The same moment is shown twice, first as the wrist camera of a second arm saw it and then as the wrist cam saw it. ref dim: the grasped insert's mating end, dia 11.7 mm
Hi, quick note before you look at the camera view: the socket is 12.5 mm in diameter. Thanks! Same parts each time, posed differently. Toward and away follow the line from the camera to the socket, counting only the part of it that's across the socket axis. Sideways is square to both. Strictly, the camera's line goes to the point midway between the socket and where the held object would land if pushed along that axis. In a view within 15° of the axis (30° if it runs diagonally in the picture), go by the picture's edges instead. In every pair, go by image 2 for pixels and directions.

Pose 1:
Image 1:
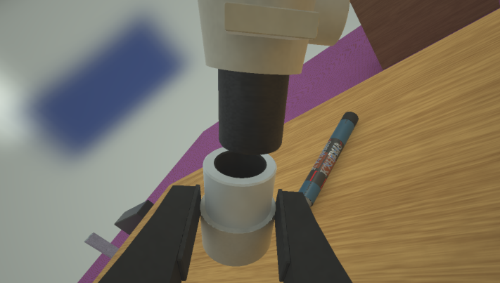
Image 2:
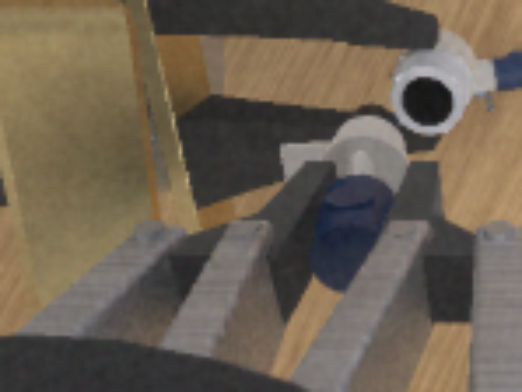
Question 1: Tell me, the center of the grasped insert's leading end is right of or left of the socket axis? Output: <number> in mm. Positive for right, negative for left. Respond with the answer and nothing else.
-10
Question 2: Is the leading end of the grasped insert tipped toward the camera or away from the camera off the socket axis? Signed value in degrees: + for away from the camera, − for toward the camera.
+4
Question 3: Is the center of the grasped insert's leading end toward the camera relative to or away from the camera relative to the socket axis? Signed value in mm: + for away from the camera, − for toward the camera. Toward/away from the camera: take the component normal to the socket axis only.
+6
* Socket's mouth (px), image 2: [427, 102]
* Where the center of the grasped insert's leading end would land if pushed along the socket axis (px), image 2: [381, 107]

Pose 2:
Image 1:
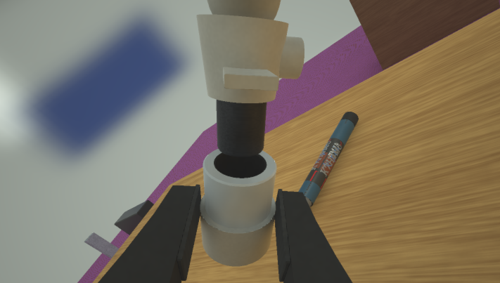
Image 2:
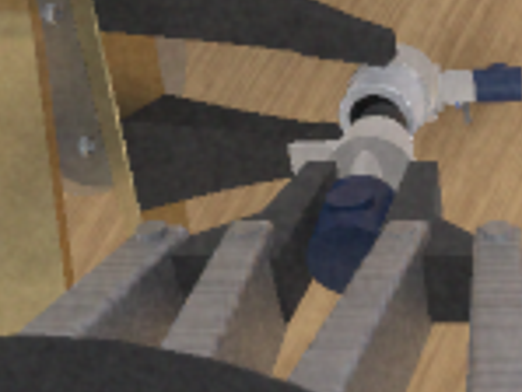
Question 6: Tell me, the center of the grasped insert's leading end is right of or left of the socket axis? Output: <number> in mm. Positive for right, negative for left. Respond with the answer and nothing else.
+2
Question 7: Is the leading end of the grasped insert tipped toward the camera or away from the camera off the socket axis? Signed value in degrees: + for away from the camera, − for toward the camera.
+4
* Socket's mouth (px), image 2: [376, 120]
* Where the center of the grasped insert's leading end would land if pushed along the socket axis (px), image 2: [386, 120]

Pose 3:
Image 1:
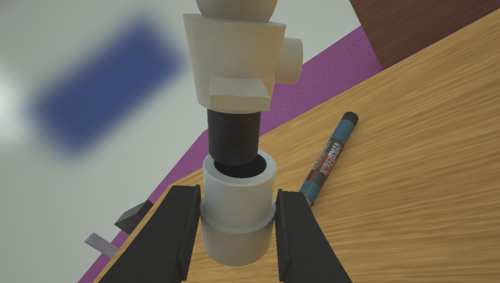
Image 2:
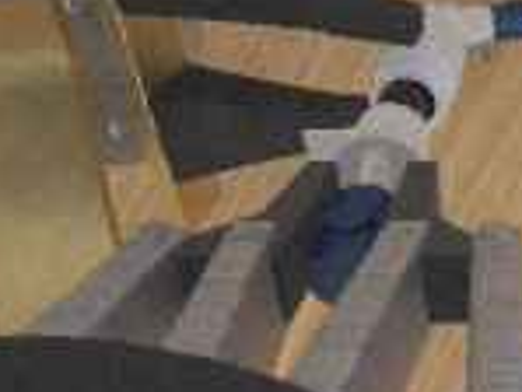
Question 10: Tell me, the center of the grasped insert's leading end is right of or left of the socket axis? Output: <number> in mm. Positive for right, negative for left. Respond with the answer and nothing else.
-1
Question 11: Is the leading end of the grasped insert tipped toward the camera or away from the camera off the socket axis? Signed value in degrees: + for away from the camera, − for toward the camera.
+1
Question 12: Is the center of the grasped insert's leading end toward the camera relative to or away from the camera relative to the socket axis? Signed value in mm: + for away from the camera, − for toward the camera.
-2
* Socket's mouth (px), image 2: [408, 103]
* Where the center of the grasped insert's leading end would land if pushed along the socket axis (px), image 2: [405, 96]
